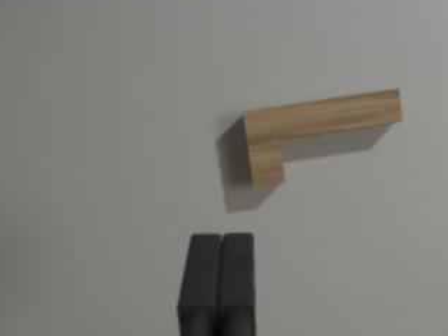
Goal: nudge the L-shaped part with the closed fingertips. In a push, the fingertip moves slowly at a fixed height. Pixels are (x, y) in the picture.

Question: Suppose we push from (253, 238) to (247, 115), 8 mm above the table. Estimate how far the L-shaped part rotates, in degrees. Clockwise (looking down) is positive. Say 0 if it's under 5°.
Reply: 42
